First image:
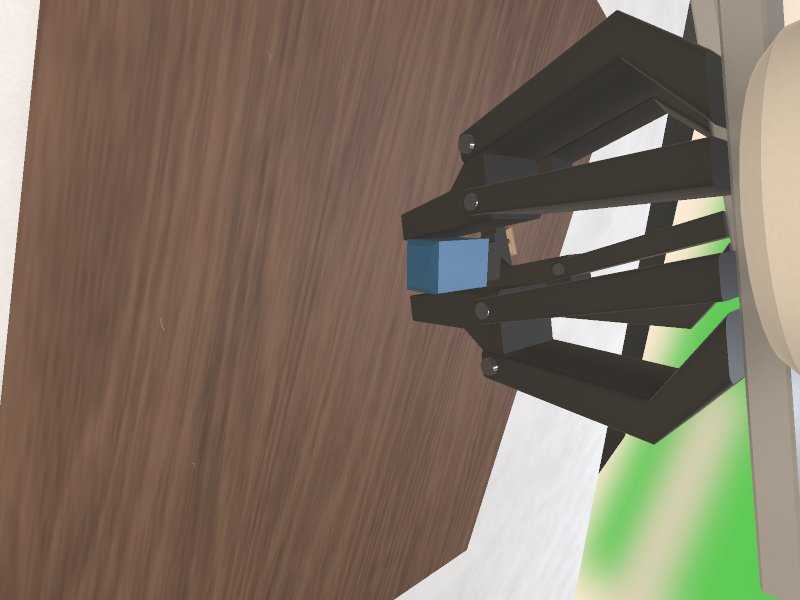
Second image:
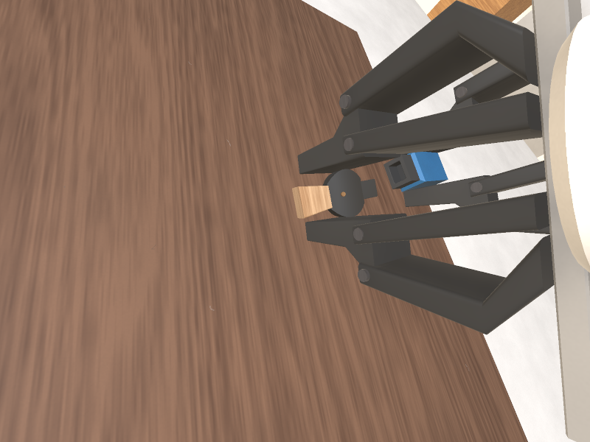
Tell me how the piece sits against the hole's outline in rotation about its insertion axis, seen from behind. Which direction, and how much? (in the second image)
Clockwise, 14.9 degrees
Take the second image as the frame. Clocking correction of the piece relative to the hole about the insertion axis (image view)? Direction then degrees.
CCW 14.9 deg
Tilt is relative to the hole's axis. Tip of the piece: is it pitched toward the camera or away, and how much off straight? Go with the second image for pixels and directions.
Toward, 24.0°
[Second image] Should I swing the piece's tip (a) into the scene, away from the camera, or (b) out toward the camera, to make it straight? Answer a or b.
a
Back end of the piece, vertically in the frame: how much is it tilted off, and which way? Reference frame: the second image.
6.3°, down
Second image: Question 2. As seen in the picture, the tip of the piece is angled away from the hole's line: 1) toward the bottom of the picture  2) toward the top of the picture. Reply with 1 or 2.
2
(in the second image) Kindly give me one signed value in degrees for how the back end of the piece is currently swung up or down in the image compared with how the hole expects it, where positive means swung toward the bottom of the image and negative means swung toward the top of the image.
+6.3°
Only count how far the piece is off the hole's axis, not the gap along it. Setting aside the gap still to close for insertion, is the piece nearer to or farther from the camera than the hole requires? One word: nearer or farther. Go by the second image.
farther
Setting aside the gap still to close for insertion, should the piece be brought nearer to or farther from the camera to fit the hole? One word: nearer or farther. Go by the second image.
nearer
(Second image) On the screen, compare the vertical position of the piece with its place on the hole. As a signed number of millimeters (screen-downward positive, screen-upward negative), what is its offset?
+6.9 mm
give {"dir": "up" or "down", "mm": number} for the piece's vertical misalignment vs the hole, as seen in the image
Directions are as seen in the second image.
{"dir": "down", "mm": 6.9}
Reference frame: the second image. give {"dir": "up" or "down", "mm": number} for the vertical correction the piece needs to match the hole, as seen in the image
{"dir": "up", "mm": 6.9}
